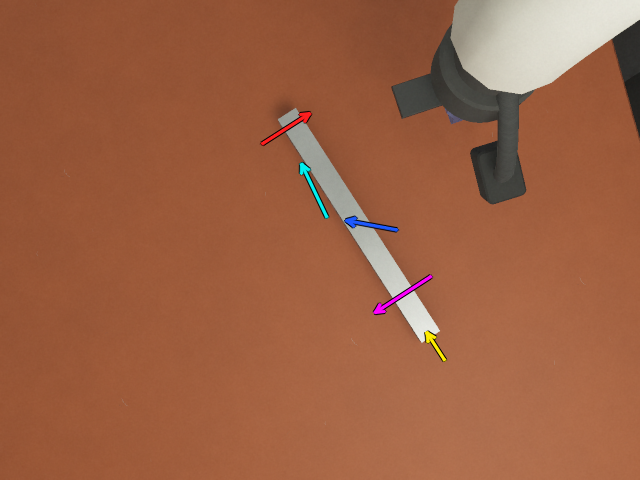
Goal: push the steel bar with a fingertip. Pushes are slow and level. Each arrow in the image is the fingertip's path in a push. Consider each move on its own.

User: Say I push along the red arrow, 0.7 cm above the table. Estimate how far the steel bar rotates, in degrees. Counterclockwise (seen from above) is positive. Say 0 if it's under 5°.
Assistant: -13

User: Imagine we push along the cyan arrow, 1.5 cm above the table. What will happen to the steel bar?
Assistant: It slides along with almost no turn.

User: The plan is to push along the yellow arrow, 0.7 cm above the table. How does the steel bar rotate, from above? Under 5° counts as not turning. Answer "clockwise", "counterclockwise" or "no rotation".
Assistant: no rotation
